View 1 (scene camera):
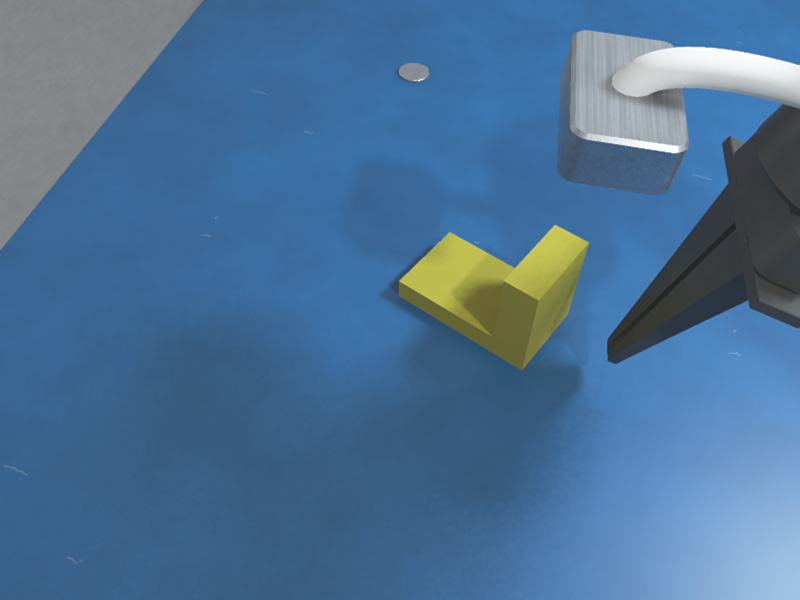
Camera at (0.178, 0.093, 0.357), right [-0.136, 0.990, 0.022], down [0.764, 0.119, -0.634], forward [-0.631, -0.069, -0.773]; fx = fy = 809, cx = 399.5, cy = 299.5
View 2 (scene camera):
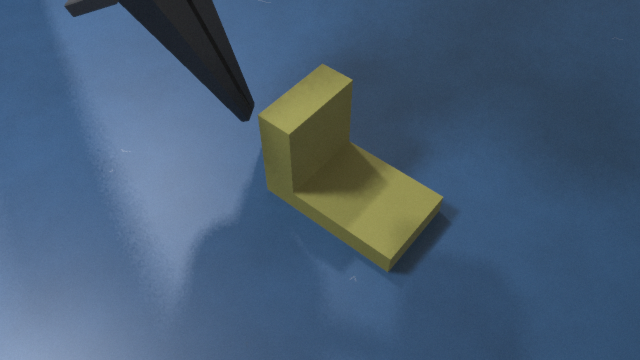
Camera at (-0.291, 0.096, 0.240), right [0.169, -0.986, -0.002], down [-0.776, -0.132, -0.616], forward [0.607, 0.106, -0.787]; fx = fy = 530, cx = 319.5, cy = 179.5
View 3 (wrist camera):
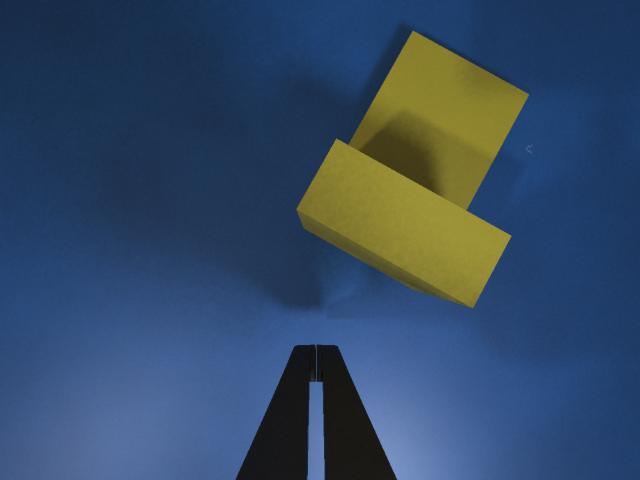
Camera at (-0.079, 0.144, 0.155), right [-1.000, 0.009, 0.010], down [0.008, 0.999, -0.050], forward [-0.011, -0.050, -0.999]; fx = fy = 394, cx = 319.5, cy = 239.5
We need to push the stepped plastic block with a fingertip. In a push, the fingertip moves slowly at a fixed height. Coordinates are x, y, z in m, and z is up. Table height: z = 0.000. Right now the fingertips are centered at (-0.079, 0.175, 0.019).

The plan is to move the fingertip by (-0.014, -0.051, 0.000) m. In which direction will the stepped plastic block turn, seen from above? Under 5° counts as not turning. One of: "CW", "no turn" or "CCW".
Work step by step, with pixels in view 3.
The push goes from (316, 349) to (354, 199).
In view 3, it goes mostly up.
The center of mass is at (402, 190).
The push's line passes left of the center of mass.
Pushing up, left of the center of mass, turns it clockwise.
Answer: CW
